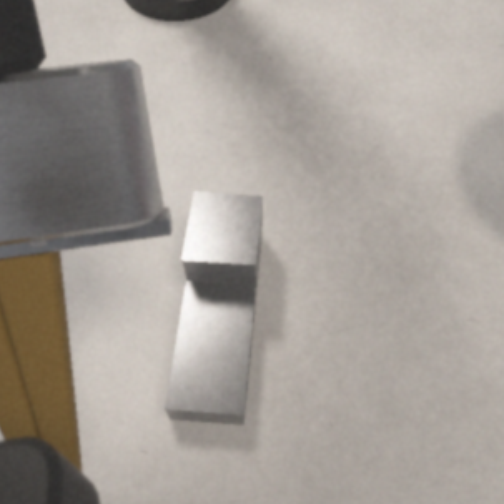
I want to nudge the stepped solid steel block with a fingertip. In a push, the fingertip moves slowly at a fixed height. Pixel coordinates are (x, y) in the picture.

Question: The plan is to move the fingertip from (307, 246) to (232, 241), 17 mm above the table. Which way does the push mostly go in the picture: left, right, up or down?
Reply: left

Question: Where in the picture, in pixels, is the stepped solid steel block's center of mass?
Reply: (221, 288)

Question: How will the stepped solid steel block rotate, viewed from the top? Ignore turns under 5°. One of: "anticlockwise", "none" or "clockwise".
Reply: anticlockwise
